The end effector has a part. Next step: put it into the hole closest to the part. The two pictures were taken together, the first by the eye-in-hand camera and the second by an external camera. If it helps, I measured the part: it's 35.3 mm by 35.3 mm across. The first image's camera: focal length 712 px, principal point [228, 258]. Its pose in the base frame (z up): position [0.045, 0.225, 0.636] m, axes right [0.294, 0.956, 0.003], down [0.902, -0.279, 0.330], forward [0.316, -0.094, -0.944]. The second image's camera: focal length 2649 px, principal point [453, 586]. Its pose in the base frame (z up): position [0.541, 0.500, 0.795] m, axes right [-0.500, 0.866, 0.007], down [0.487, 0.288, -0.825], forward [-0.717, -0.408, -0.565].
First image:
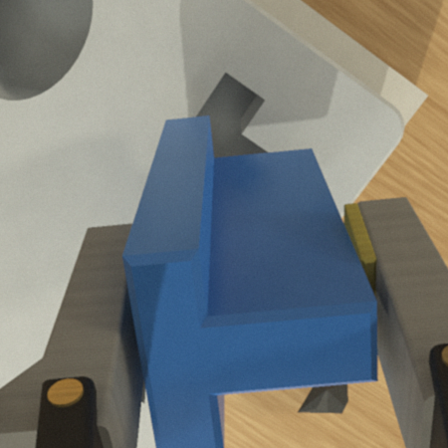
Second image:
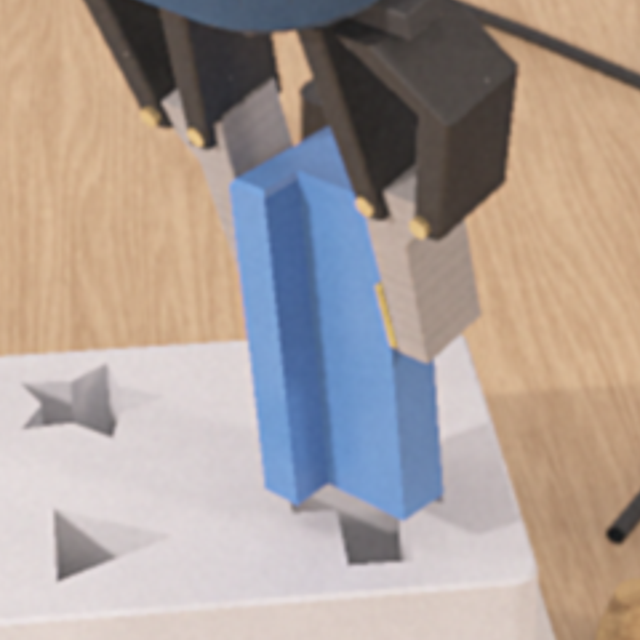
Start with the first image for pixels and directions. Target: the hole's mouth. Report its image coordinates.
[243, 170]
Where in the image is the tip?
[243, 180]
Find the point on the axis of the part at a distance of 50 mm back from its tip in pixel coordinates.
[250, 259]
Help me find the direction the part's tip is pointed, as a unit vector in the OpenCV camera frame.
[-0.01, -0.41, 0.91]
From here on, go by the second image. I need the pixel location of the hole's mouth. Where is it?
[371, 521]
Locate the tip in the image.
[369, 484]
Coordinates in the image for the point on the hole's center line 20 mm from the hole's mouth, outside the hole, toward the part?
[370, 450]
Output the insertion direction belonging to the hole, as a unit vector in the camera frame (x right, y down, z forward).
[-0.01, 0.82, 0.57]
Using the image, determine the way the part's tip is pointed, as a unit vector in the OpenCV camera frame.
[0.05, 0.79, 0.61]
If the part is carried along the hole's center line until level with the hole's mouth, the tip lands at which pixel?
[370, 521]
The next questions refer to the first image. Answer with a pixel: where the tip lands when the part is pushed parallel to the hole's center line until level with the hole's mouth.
[243, 171]
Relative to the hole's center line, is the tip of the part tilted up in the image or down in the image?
up
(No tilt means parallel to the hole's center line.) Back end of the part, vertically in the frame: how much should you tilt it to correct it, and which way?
5°, up
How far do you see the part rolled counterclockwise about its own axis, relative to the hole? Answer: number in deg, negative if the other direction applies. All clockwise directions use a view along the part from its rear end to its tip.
40
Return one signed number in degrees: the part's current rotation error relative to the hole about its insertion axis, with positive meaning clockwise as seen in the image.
-40
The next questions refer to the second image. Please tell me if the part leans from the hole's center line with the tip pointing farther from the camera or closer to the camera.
farther
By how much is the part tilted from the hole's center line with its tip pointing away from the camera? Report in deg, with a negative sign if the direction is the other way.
3
